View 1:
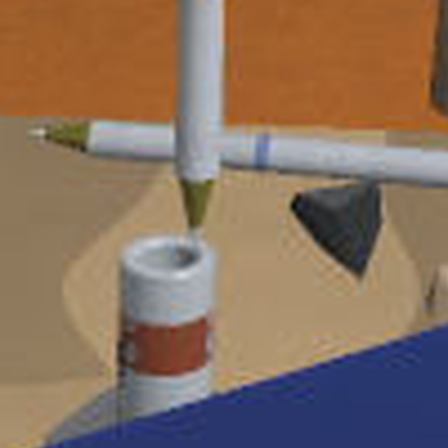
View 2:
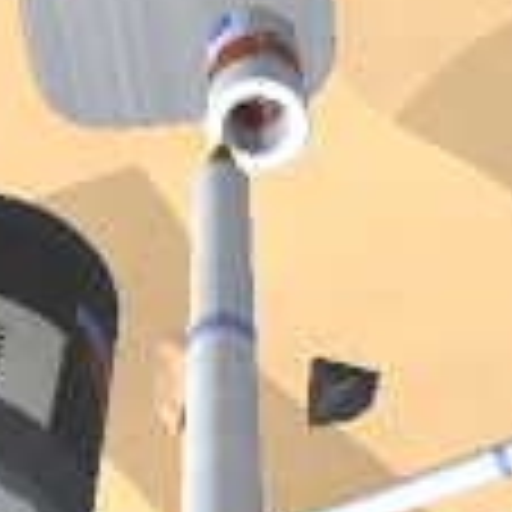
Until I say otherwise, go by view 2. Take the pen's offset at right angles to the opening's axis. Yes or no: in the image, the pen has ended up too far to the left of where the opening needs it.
Yes
